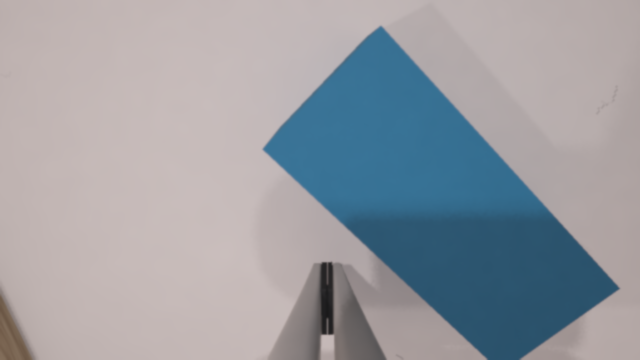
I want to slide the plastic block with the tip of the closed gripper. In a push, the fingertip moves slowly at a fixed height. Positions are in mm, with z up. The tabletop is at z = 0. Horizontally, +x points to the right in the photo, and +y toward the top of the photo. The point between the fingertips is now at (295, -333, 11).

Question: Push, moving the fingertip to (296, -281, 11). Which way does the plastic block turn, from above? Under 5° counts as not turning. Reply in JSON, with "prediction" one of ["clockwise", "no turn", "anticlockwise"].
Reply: {"prediction": "clockwise"}

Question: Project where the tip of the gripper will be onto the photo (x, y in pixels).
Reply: (331, 143)
